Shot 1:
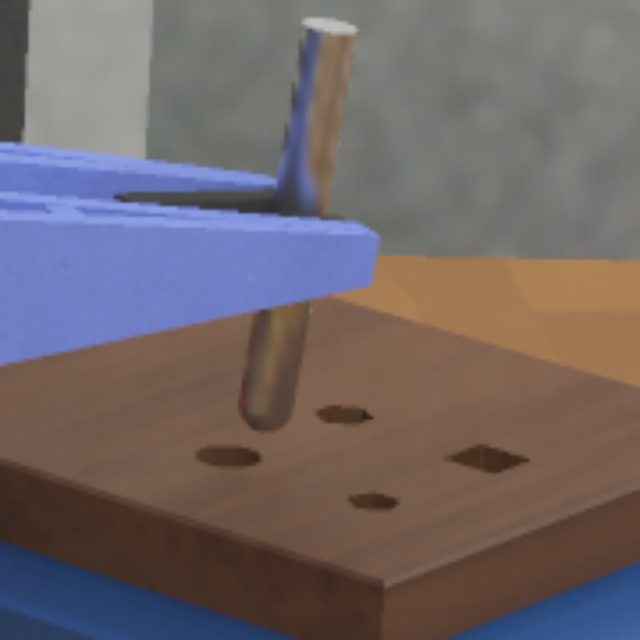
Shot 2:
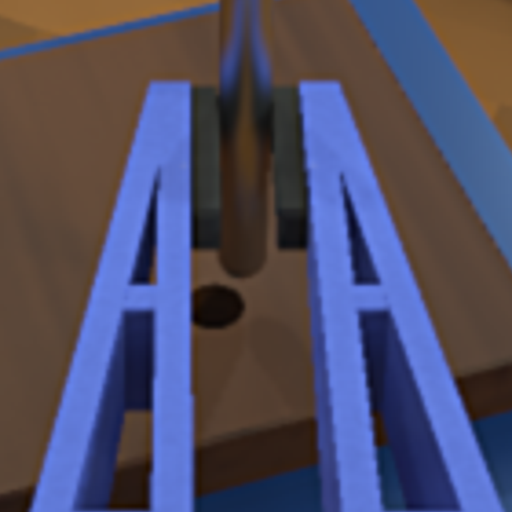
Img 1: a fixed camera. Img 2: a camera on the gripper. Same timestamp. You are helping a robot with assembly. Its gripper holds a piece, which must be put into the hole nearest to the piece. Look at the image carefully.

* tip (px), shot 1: (261, 430)
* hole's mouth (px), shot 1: (228, 456)
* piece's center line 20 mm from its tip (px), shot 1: (303, 186)
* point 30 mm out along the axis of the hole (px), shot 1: (249, 89)
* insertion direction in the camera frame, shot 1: [-0.04, 0.93, 0.36]
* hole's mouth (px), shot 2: (214, 306)
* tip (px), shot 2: (241, 272)
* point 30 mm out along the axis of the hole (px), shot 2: (206, 41)
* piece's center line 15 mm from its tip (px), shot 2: (244, 131)
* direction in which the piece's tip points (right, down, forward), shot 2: [0.00, 0.85, 0.53]
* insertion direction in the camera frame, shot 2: [0.03, 0.79, 0.62]
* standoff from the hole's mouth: 2.7 mm
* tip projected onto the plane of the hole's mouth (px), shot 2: (242, 294)
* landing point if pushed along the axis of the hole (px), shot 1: (260, 463)
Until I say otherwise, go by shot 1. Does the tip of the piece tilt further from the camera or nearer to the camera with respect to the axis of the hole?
nearer
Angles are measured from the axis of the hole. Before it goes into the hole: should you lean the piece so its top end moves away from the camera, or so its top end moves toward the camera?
toward
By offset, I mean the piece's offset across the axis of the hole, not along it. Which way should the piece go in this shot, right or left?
It should go left.
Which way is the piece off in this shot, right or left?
It's off to the right.
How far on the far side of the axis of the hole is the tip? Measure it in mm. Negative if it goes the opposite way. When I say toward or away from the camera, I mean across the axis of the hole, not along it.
-1.2
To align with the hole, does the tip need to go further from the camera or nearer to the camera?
further
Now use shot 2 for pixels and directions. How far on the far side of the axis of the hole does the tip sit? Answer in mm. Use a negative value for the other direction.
+1.4
